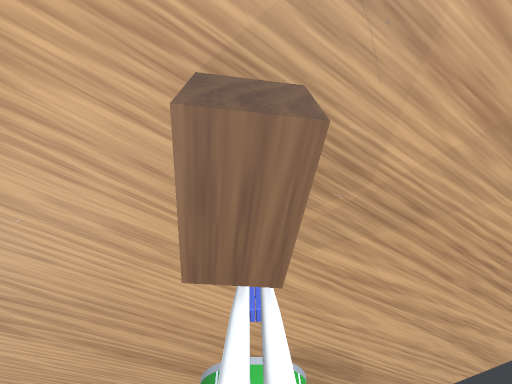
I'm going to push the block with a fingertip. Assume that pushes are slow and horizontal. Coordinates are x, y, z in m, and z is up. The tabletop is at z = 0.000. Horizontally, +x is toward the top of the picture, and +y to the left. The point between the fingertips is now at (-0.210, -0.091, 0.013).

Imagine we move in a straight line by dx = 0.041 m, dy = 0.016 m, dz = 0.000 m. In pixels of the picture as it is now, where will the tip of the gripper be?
(210, 211)

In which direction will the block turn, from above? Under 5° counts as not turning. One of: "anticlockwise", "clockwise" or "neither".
clockwise

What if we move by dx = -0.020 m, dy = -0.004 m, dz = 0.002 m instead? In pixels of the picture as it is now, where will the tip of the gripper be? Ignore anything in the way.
(262, 310)
